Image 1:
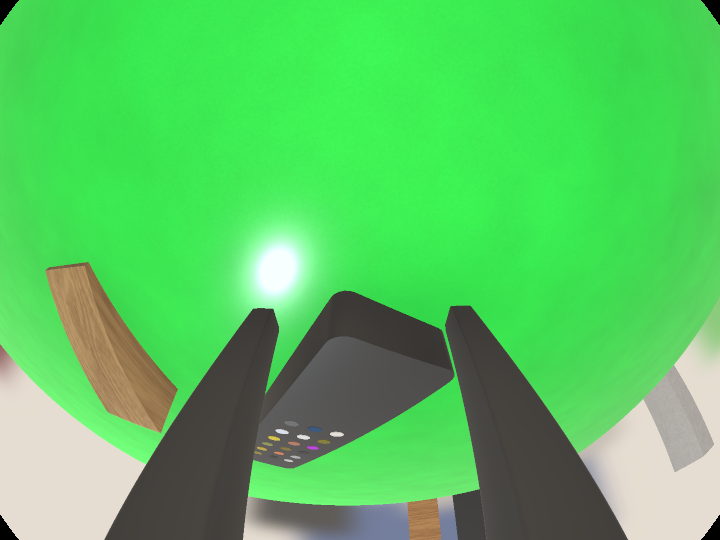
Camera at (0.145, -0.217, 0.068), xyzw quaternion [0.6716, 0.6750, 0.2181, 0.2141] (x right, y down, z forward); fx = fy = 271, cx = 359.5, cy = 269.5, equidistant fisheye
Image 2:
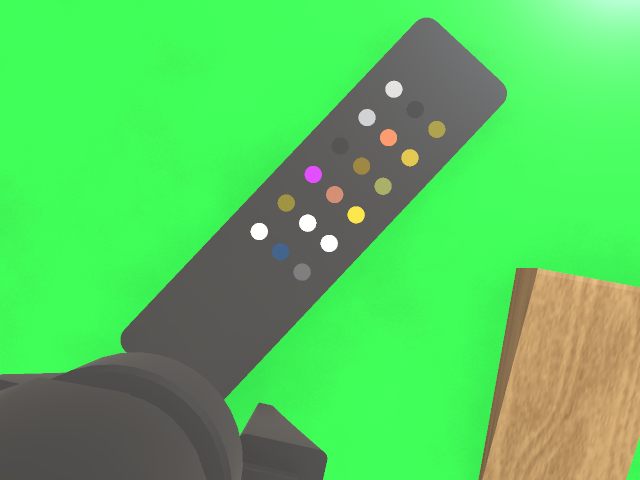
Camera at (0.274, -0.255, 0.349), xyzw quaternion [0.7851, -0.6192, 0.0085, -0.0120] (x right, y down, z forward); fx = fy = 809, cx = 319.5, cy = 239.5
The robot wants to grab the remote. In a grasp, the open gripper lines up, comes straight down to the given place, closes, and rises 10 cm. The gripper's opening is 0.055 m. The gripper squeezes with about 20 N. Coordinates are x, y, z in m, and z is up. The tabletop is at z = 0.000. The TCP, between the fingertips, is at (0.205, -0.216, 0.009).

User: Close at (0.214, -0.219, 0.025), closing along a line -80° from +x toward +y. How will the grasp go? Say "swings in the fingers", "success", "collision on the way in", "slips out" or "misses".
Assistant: misses
